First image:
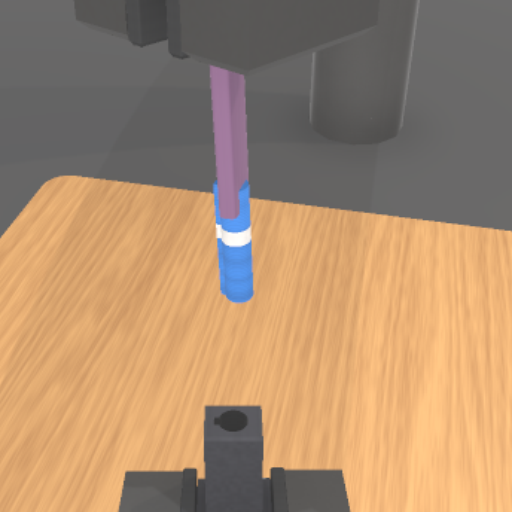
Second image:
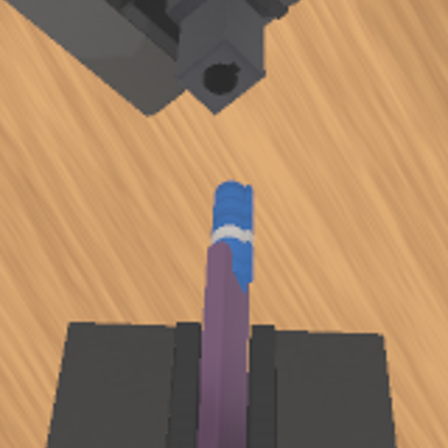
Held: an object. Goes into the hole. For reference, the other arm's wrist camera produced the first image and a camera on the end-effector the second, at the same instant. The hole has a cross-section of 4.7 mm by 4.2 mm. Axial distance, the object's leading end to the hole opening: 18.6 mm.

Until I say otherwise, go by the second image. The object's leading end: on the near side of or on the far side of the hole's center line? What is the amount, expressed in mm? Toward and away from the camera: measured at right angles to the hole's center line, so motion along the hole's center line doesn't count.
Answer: 3.2 mm to the far side
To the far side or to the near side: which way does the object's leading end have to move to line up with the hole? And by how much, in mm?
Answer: 3.2 mm to the near side
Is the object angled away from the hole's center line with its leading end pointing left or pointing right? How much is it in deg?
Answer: 0°
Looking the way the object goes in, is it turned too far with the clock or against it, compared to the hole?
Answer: With it
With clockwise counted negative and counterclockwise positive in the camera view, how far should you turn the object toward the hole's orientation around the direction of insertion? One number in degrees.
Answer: +18°
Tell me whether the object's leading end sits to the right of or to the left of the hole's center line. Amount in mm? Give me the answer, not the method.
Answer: 1.8 mm right
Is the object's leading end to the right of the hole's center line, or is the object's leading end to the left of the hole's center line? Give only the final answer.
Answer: right
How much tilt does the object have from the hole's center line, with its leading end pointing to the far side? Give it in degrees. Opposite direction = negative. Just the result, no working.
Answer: 4
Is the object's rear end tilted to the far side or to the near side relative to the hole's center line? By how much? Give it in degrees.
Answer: 4° to the near side
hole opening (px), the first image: (233, 420)
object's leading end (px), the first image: (239, 294)
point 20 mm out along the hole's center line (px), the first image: (232, 301)
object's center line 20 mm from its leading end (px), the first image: (232, 158)
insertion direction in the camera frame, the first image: [0.01, 0.87, 0.49]
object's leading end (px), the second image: (231, 195)
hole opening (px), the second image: (220, 79)
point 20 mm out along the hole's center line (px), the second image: (215, 176)
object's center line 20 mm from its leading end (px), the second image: (226, 307)
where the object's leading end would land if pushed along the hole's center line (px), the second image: (234, 103)
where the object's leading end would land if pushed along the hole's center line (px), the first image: (240, 402)
